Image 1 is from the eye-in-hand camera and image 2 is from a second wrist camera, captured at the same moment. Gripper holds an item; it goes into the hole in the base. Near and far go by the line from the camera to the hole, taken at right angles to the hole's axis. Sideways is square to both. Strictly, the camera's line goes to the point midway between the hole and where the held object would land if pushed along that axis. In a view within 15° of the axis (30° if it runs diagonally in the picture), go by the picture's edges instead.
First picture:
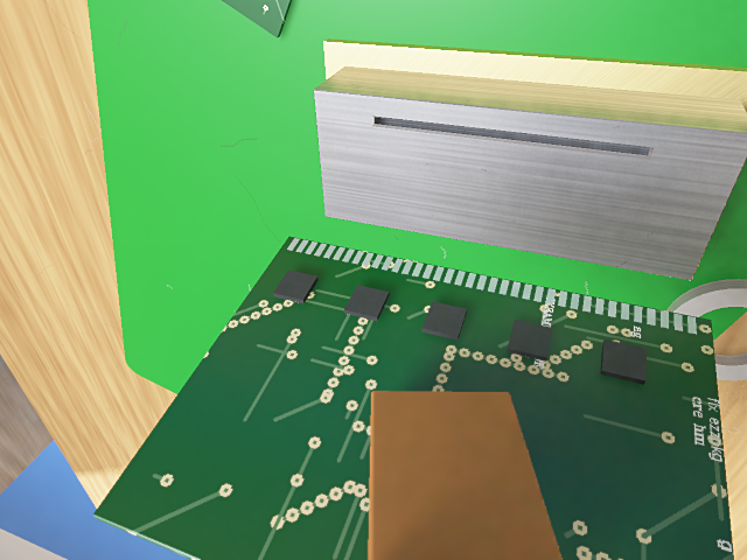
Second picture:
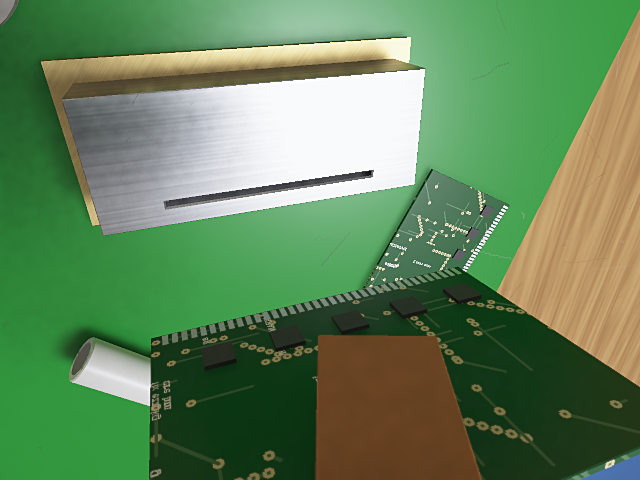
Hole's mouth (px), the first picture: (501, 136)
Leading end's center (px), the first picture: (475, 275)
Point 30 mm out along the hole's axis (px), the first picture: (481, 183)
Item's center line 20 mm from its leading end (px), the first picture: (448, 360)
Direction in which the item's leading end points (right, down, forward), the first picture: [0.34, -0.69, 0.64]
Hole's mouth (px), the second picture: (275, 188)
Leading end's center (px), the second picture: (319, 301)
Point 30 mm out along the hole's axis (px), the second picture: (299, 224)
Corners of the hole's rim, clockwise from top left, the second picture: (169, 201), (369, 171), (368, 176), (170, 207)
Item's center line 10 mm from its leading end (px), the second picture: (334, 322)
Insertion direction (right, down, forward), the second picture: [-0.32, -0.47, 0.82]
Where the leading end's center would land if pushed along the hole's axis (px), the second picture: (259, 192)
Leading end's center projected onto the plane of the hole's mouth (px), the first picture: (523, 136)
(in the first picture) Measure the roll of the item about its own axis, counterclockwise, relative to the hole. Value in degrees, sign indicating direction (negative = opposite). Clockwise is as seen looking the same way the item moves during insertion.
0.0
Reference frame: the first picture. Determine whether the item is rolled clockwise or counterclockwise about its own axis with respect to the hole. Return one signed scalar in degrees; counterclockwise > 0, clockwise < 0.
0.0
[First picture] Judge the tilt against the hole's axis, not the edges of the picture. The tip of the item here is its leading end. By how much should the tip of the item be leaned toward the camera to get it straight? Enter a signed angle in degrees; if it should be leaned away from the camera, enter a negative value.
-8.1°
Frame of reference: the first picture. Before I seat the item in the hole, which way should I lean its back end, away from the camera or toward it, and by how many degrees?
Toward the camera, by 8.1 degrees.
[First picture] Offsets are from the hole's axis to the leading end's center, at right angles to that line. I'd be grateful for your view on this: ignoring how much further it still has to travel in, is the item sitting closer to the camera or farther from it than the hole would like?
closer
